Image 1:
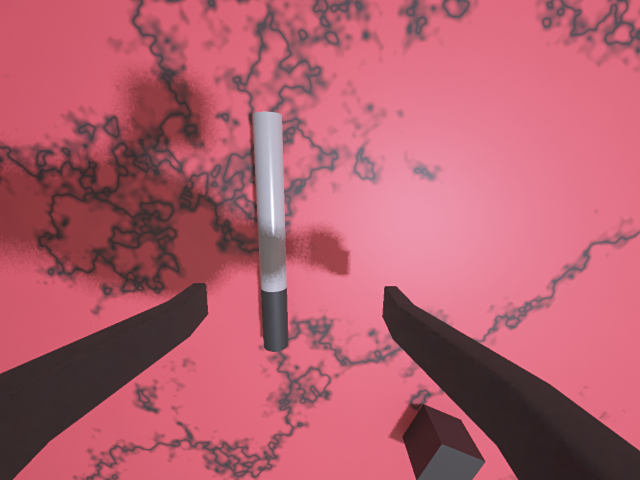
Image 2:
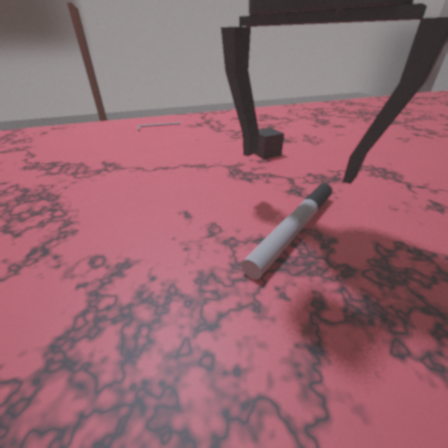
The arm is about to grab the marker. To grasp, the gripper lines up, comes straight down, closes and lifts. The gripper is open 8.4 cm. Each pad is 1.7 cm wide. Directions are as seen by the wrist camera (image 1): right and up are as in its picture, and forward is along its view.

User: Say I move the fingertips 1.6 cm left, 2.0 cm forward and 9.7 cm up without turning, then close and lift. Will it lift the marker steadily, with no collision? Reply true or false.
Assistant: true

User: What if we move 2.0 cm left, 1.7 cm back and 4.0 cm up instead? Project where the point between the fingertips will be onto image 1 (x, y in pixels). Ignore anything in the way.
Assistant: [243, 213]

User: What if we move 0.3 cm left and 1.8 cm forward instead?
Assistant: [292, 293]

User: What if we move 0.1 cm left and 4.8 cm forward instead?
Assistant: [300, 284]

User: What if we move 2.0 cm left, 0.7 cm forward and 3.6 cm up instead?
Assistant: [256, 225]
